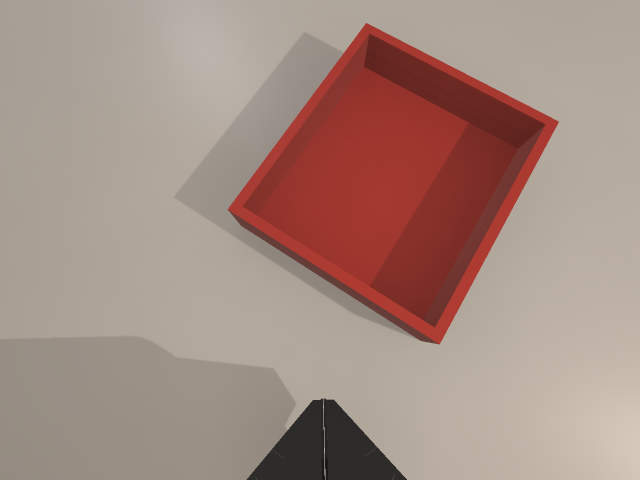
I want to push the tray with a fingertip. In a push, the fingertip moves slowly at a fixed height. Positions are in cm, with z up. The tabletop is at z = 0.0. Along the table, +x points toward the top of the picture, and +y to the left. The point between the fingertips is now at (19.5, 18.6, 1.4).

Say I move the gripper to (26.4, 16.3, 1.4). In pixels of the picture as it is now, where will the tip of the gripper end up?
(381, 220)

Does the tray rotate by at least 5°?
No.
